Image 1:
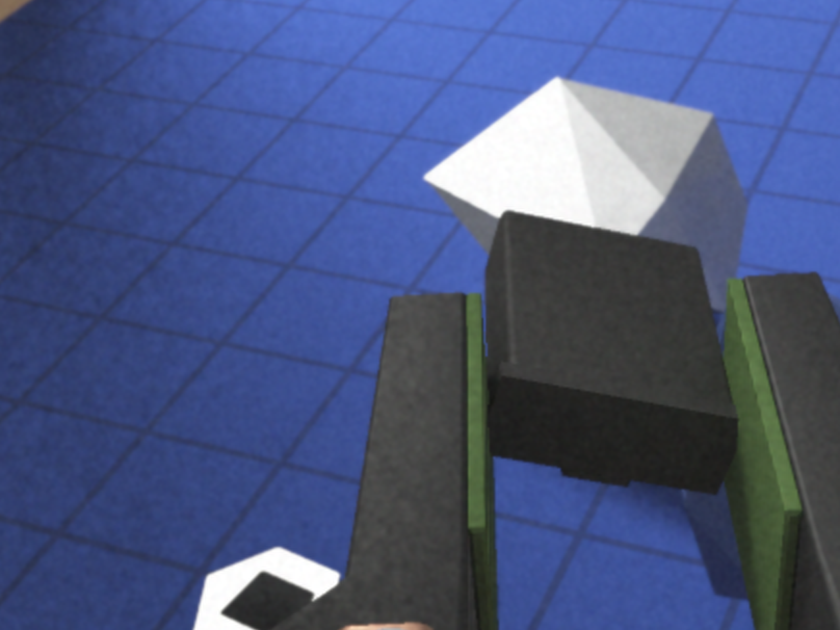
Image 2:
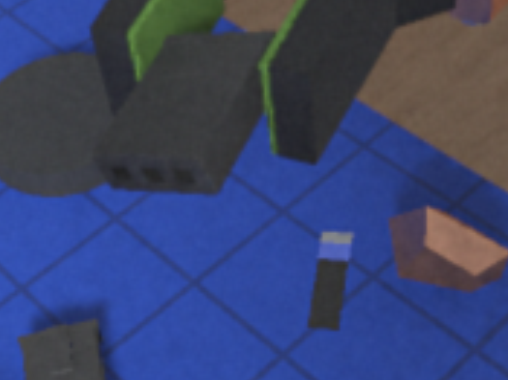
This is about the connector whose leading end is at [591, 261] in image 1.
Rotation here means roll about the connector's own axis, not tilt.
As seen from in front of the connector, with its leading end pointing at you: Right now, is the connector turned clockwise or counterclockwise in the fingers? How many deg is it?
17° counterclockwise
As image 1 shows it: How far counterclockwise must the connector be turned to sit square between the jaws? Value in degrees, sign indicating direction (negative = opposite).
17
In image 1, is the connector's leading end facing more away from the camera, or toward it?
away
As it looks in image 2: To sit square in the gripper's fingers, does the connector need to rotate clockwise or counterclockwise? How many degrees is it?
17° clockwise
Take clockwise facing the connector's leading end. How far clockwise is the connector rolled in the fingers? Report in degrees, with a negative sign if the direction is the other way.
-17
